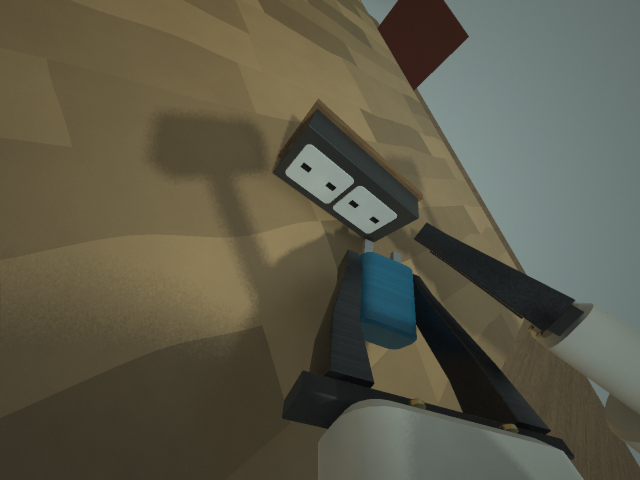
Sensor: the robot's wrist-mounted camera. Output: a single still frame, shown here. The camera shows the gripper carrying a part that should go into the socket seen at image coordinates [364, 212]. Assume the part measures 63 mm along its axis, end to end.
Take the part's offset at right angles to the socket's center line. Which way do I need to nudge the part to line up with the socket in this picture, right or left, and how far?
Left, 15.4 mm
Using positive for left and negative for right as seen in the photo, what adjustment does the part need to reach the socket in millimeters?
+15.4 mm
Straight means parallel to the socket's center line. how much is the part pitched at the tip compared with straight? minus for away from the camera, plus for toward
-2°
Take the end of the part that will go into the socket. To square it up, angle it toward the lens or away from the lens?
Toward the lens
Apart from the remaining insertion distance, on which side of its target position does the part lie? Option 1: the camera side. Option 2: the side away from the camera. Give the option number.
2
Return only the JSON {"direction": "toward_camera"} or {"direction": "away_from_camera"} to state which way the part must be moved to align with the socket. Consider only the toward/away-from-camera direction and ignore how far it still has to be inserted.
{"direction": "toward_camera"}
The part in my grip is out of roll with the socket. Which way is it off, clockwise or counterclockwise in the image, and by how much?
Counterclockwise, by 16°.
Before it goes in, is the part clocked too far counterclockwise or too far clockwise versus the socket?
counterclockwise
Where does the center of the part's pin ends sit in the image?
(382, 247)
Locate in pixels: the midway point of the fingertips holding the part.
(379, 272)
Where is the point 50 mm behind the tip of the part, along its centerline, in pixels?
(379, 314)
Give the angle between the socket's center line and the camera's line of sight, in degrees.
44°
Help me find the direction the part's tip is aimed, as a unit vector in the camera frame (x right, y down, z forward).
[0.19, -0.73, 0.65]
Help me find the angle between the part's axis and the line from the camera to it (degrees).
49°
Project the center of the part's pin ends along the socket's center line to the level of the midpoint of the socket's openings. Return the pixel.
(384, 219)
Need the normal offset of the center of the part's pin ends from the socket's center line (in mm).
16.4 mm
